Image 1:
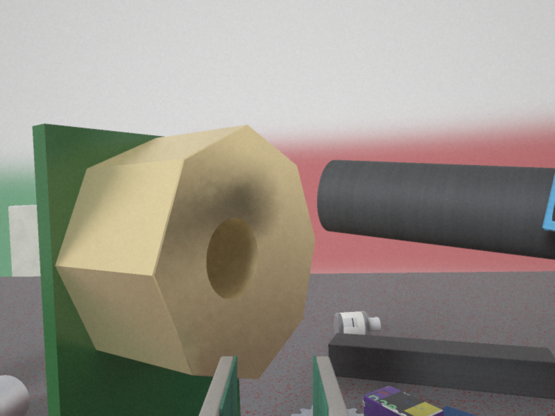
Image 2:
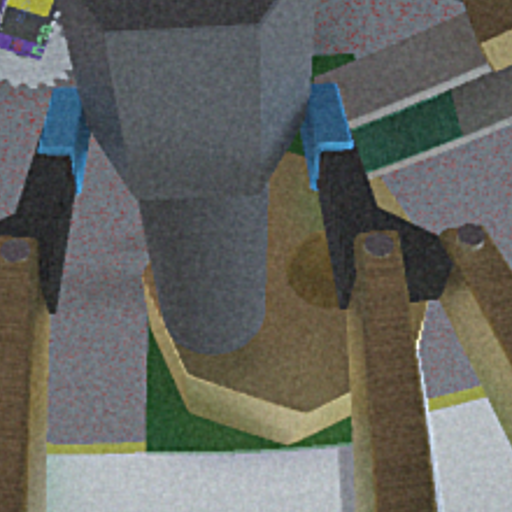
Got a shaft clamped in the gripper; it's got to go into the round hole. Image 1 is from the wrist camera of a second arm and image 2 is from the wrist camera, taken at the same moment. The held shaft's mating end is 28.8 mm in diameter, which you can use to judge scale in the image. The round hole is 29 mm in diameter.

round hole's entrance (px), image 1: [234, 258]
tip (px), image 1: [332, 195]
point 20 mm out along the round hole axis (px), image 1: [280, 261]
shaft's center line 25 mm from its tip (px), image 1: [394, 200]
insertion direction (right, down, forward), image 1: [-0.83, 0.02, 0.55]
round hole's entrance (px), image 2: [330, 268]
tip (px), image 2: [213, 309]
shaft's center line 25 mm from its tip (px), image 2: [209, 265]
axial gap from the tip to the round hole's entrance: 20.8 mm
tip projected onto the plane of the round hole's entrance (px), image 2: [212, 333]
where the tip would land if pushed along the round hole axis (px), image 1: [288, 197]
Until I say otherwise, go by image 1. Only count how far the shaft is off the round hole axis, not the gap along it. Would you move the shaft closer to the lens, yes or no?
Yes
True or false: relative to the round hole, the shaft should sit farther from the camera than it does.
False
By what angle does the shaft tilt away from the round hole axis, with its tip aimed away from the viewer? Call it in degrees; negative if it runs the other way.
-3
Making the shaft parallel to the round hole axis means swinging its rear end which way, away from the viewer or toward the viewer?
toward
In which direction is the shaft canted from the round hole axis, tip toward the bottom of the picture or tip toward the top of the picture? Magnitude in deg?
6° up
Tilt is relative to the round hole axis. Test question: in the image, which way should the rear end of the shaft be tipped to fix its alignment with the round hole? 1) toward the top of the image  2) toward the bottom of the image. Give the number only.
1
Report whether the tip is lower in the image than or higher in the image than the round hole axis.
higher
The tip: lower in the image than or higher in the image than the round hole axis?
higher
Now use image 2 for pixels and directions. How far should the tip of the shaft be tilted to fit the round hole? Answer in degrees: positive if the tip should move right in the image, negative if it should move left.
-4°
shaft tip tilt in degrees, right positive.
4
